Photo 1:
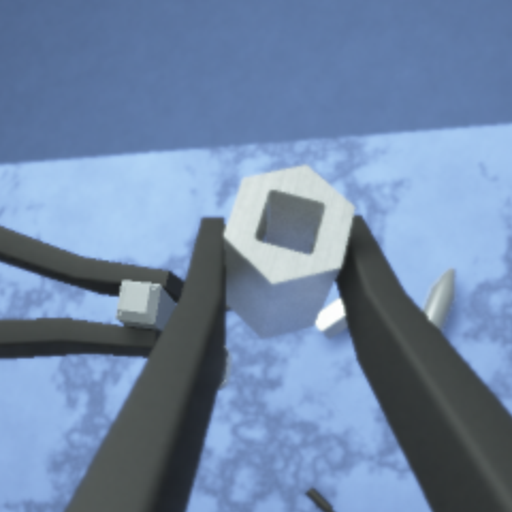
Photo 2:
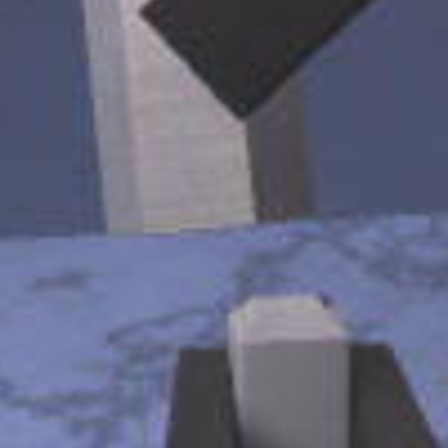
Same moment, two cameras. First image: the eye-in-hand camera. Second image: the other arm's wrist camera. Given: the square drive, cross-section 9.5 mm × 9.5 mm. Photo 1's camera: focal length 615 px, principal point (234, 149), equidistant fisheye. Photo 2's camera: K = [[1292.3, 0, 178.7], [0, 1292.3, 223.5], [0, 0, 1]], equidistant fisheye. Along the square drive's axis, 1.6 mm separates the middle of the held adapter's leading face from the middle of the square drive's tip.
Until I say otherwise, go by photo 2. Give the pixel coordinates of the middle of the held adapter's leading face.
(210, 227)
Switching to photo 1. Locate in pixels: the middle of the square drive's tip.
(135, 299)
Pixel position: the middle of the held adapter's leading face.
(276, 290)
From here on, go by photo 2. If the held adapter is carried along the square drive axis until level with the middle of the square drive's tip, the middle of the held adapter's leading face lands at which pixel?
(210, 242)
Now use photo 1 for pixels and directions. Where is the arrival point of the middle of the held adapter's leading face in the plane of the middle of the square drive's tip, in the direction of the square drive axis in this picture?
(276, 292)
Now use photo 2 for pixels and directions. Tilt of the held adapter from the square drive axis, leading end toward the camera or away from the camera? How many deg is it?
7 deg toward
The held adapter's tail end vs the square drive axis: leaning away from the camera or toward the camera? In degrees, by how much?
7 deg away
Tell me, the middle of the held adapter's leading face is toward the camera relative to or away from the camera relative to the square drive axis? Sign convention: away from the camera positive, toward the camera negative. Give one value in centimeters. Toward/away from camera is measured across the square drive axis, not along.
3.06
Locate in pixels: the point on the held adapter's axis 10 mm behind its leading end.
(200, 134)
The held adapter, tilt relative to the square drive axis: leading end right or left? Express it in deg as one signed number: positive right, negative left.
5
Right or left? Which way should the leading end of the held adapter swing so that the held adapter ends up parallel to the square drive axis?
Left
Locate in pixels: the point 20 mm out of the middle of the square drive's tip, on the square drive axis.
(284, 64)
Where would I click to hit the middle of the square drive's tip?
(288, 303)
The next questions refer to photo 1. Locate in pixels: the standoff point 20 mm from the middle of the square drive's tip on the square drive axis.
(107, 272)
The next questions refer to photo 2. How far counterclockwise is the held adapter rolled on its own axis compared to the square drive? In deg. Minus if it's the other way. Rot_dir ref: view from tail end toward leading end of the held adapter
-10
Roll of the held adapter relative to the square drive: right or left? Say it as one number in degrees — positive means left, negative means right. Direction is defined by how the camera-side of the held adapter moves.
10
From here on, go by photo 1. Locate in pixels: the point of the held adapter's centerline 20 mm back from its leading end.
(283, 255)
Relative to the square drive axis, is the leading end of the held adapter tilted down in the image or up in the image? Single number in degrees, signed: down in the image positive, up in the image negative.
3
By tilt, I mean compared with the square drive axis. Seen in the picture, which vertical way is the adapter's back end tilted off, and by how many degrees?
Up, 3°
